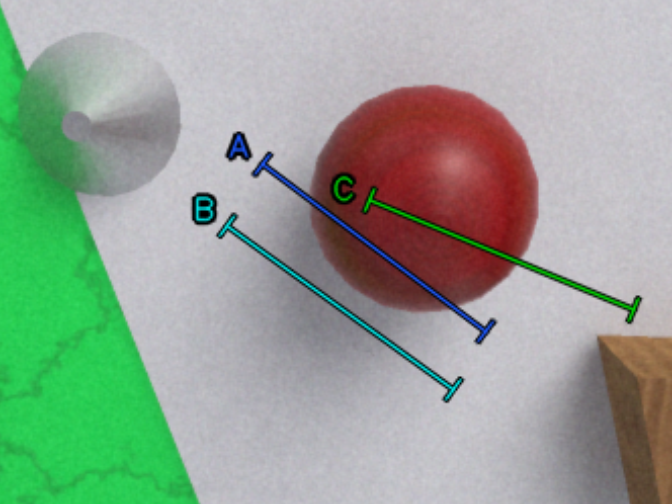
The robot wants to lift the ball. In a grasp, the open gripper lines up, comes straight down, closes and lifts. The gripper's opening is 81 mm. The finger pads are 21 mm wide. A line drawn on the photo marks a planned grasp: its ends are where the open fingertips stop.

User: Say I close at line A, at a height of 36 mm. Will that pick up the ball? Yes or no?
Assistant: Yes
